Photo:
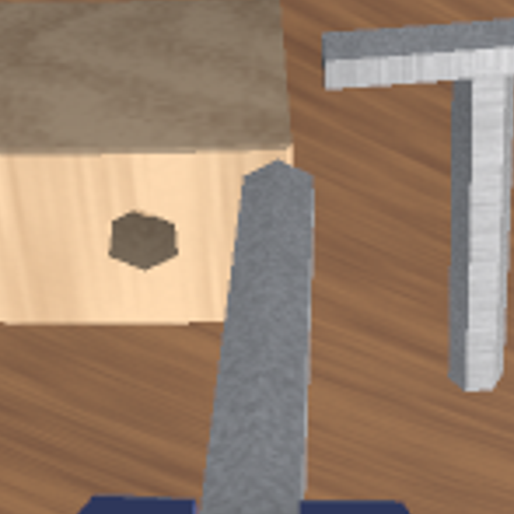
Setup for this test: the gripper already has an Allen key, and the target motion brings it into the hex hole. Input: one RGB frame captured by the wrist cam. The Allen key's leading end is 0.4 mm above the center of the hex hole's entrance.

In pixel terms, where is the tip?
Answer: (279, 190)
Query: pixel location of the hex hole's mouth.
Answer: (141, 240)
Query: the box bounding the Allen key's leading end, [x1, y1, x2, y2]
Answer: [244, 158, 314, 220]
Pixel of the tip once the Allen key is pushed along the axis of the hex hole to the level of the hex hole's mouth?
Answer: (279, 187)
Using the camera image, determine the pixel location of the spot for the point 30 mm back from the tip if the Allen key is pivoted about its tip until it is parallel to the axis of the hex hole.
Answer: (298, 453)
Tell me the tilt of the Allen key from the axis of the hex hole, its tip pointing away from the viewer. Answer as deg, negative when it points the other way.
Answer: 3
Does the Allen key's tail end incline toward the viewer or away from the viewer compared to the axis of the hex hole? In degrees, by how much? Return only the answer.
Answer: toward, 3 deg
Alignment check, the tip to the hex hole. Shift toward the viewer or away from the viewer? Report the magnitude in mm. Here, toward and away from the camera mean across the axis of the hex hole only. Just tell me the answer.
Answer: away, 6.2 mm
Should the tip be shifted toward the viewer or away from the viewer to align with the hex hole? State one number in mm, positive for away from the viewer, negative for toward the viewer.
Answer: 6.2
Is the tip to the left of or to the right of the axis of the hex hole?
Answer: right
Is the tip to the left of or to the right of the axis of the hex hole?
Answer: right
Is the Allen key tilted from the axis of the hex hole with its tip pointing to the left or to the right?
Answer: right
